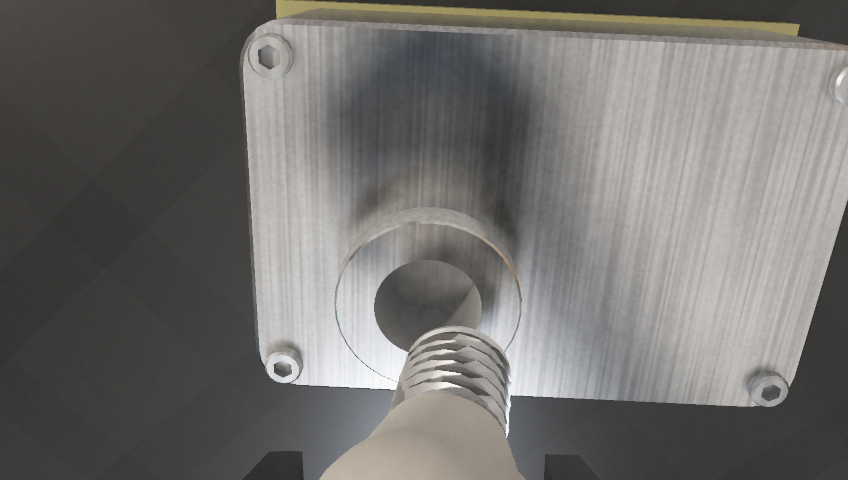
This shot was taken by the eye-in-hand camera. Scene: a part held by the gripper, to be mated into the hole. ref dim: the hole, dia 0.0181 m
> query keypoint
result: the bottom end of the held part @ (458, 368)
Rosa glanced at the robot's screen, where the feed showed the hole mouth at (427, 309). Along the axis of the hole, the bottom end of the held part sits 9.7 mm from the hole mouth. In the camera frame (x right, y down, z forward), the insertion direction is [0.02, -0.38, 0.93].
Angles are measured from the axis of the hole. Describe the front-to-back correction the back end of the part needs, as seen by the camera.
Leaning toward the camera
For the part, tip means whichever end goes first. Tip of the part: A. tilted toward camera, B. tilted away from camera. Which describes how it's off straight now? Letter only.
A
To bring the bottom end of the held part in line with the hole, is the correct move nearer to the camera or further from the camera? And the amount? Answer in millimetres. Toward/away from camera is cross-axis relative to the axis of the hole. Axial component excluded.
5 mm nearer
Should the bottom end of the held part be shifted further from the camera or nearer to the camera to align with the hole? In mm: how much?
5 mm nearer
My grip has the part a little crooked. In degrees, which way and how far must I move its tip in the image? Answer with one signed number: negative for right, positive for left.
8°
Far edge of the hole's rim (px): (428, 355)
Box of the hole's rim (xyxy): [374, 260, 481, 355]
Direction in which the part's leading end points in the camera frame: [0.16, -0.42, 0.89]
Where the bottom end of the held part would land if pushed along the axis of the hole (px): (456, 336)
